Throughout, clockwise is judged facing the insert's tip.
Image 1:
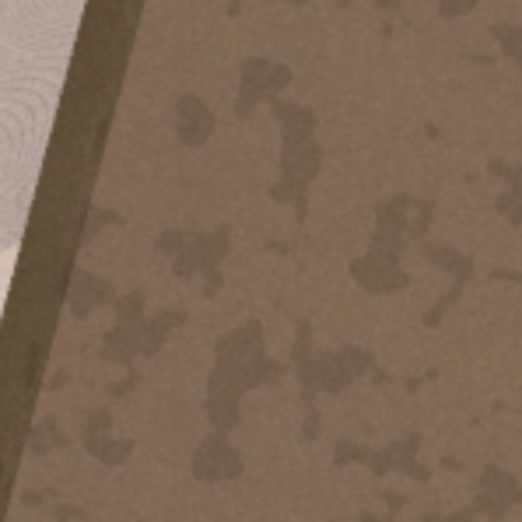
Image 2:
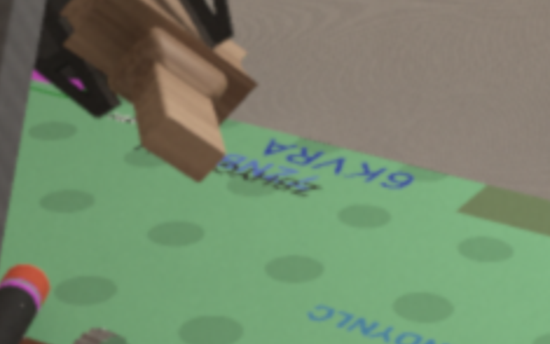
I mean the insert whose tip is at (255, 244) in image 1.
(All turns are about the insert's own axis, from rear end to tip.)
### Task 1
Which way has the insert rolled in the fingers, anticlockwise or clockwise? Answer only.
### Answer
Anticlockwise
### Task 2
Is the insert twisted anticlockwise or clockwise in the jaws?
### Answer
Anticlockwise
